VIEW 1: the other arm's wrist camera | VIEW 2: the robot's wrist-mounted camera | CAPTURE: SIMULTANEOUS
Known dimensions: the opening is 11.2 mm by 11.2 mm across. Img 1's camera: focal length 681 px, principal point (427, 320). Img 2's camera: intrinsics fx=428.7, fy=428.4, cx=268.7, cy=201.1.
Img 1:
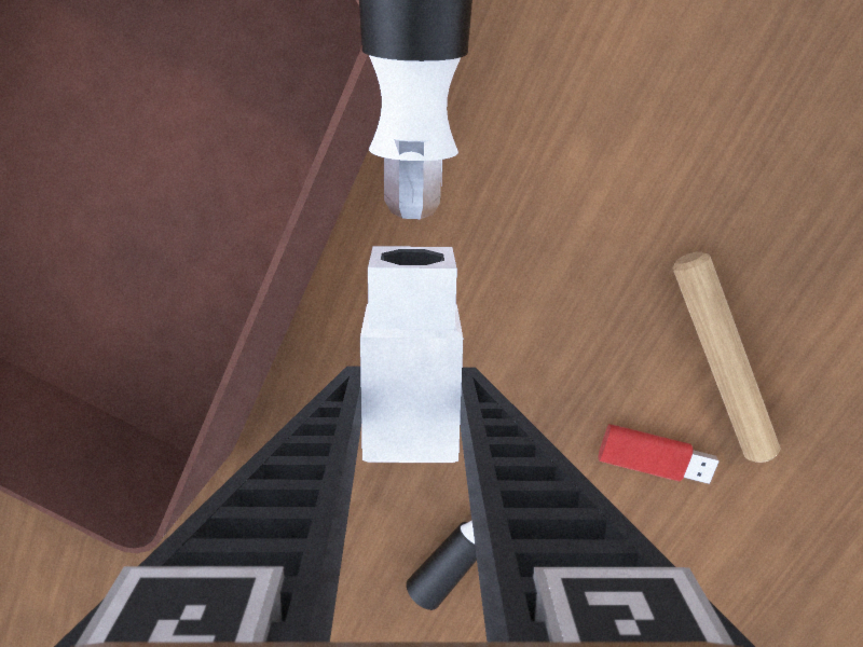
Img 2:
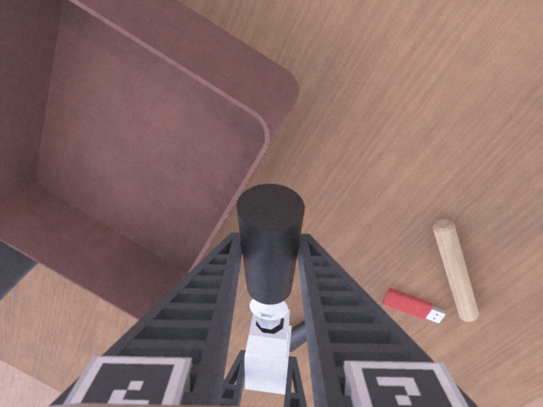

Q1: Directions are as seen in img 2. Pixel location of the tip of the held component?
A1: (268, 320)
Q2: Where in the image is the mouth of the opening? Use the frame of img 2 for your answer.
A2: (270, 321)
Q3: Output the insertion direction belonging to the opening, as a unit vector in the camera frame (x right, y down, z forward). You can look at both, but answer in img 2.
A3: [-0.03, 0.81, 0.59]
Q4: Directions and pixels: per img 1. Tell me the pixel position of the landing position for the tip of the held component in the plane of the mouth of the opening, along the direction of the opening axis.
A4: (412, 267)
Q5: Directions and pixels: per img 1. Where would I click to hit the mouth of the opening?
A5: (412, 256)
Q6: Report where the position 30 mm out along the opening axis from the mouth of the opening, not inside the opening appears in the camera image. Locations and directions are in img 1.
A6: (414, 93)
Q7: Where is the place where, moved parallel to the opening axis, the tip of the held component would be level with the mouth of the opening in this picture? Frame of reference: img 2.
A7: (267, 336)
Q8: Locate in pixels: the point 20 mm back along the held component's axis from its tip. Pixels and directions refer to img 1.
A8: (414, 95)
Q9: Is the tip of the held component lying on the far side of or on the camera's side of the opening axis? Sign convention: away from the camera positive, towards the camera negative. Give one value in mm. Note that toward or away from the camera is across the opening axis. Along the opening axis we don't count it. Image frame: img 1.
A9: -8
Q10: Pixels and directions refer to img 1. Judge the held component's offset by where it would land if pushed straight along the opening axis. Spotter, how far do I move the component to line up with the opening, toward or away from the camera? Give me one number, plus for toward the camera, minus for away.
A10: -8 mm
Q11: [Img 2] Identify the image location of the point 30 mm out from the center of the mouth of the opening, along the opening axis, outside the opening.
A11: (272, 273)
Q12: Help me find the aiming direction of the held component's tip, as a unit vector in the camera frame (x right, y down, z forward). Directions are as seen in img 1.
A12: [-0.02, 0.85, 0.53]
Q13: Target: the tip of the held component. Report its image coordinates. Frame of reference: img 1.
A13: (412, 210)
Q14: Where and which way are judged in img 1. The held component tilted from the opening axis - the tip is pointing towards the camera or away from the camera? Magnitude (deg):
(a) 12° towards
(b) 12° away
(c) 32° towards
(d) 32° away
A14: b
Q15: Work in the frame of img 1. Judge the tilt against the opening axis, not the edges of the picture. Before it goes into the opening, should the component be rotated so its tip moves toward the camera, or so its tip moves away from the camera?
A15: It should be rotated so its tip moves toward the camera.
